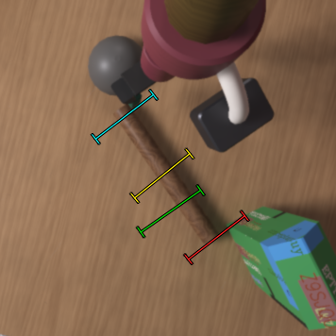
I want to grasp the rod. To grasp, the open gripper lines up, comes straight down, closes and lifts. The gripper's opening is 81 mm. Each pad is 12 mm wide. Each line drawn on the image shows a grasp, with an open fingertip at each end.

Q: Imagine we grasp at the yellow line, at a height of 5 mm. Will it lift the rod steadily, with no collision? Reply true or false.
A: true
